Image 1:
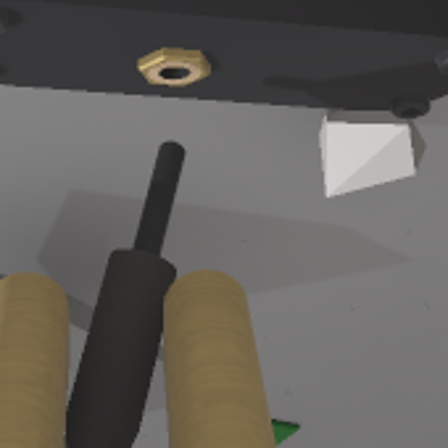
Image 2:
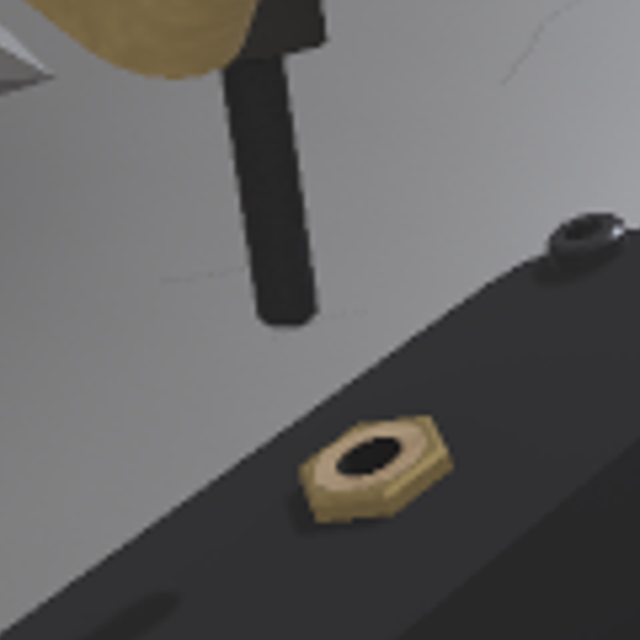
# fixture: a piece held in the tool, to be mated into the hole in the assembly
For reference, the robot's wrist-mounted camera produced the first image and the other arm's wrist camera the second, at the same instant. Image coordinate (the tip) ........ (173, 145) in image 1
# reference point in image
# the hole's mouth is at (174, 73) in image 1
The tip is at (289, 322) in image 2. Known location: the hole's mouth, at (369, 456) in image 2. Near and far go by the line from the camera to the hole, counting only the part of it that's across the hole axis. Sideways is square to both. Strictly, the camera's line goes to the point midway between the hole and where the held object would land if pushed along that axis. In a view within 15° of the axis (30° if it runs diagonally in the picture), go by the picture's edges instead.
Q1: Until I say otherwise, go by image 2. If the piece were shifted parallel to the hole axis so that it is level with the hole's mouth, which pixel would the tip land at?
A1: (346, 451)
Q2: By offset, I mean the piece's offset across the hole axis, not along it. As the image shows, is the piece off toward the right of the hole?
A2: No
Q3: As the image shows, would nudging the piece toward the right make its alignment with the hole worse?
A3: No
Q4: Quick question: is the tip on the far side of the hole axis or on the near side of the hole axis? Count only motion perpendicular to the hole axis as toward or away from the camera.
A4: far side
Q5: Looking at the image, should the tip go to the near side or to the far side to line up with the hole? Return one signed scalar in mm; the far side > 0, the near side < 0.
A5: -2.0
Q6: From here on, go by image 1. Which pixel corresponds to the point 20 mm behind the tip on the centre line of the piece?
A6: (139, 278)
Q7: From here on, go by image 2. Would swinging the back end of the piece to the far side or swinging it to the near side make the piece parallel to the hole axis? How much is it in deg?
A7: 6.3 degrees to the near side
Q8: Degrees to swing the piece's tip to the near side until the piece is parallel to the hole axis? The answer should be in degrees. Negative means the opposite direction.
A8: -6.3
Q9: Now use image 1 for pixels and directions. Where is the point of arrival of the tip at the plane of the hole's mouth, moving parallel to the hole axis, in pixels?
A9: (171, 79)
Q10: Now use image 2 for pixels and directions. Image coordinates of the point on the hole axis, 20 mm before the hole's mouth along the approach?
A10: (256, 195)
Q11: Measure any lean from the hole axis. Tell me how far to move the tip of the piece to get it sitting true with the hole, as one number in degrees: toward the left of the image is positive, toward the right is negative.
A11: -14.8°
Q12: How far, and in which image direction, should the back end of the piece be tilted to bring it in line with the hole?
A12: 14.8° to the left
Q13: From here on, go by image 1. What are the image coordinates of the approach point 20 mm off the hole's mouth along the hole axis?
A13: (178, 205)
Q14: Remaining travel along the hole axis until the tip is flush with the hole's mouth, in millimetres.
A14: 10.4 mm
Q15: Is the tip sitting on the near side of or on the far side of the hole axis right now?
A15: far side
